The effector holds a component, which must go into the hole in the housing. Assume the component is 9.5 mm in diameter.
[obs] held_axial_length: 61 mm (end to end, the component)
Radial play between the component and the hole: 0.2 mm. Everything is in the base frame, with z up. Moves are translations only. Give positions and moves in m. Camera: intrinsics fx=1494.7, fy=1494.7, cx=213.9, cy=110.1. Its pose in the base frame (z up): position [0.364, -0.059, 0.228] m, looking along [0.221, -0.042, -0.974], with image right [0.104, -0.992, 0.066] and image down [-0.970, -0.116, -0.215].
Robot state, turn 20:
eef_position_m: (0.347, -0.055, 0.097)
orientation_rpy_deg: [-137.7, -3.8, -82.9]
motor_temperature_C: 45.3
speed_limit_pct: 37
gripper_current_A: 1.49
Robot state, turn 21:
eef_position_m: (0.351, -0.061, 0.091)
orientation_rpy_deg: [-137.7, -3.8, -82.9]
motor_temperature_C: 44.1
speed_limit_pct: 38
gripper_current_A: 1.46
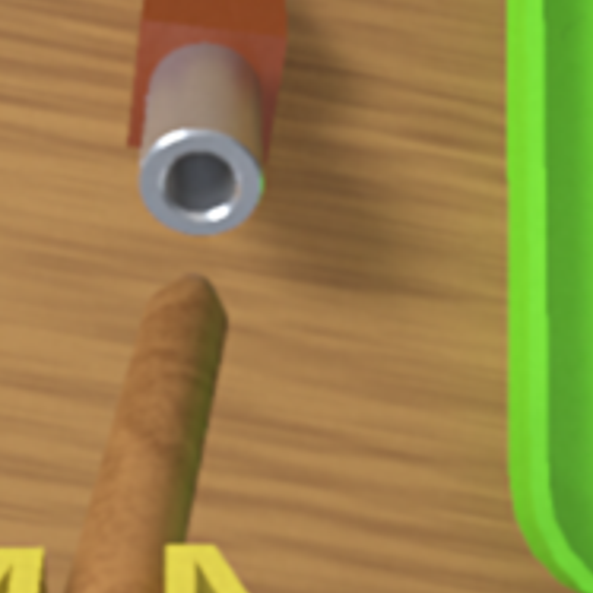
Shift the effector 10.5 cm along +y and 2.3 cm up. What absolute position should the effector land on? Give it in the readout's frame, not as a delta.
(0.351, 0.044, 0.114)
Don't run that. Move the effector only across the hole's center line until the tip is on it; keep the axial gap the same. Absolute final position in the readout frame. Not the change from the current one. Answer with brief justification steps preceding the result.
Now at (0.351, -0.061, 0.091)
Move by (-0.005, -0.001, -0.005)
x: 0.351 - 0.005 = 0.346
y: -0.061 - 0.001 = -0.062
z: 0.091 - 0.005 = 0.086
Final answer: (0.346, -0.062, 0.086)
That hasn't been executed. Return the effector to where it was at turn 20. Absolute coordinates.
(0.347, -0.055, 0.097)
